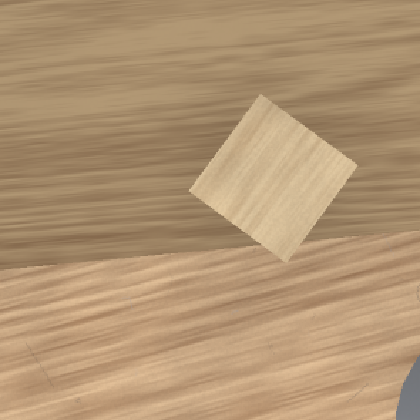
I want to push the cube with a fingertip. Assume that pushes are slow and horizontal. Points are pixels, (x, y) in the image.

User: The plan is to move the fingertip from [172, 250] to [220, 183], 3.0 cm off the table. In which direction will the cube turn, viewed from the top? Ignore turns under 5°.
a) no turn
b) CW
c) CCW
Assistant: b
